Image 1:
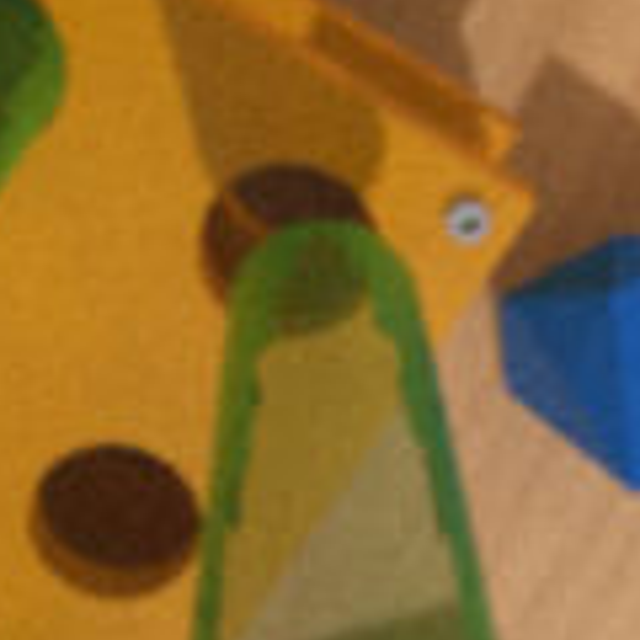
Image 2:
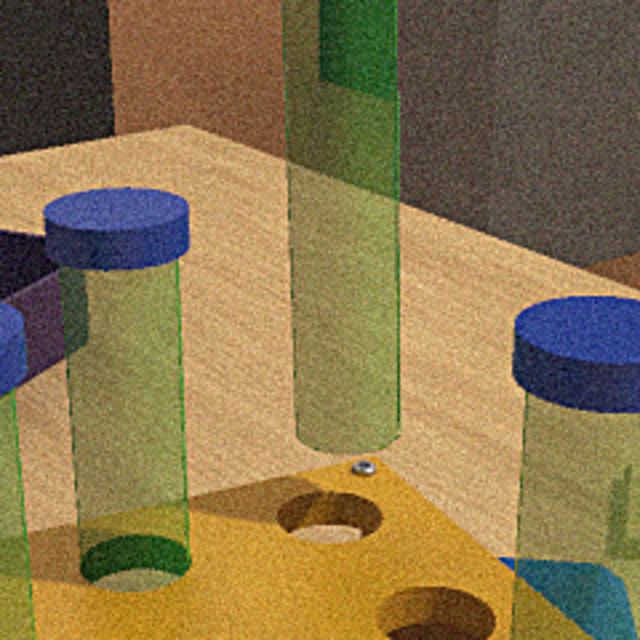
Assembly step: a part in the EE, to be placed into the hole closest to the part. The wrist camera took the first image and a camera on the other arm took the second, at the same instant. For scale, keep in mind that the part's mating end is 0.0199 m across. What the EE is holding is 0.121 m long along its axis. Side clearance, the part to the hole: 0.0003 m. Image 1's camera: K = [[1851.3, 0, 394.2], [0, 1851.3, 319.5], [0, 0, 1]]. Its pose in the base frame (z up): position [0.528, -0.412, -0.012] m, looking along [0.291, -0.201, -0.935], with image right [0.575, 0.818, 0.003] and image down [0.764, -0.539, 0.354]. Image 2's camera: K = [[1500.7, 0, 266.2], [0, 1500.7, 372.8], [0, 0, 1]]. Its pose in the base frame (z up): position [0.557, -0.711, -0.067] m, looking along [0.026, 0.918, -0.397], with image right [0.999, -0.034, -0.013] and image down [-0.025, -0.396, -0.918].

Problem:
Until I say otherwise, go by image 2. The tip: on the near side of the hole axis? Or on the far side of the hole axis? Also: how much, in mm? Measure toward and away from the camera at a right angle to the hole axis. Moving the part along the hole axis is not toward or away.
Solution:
3 mm to the far side
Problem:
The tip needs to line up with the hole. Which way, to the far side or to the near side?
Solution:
Near side
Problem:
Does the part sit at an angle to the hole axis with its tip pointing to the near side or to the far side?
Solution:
Near side
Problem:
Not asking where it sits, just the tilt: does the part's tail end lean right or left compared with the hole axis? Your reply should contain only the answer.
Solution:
Left
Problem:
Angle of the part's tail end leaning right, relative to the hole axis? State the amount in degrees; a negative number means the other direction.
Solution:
-2
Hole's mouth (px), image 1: (288, 251)
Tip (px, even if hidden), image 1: (324, 311)
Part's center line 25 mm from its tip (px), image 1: (329, 391)
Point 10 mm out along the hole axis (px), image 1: (284, 281)
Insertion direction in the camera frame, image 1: [0.00, -0.35, 0.94]
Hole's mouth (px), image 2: (329, 516)
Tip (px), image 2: (348, 436)
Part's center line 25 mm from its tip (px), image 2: (345, 310)
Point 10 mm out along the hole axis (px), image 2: (330, 469)
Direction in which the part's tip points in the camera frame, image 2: [0.04, 0.94, 0.33]
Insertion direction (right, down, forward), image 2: [0.01, 0.92, 0.40]
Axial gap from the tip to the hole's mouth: 15 mm
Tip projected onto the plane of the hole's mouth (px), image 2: (347, 508)
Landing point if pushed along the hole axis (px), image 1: (329, 262)
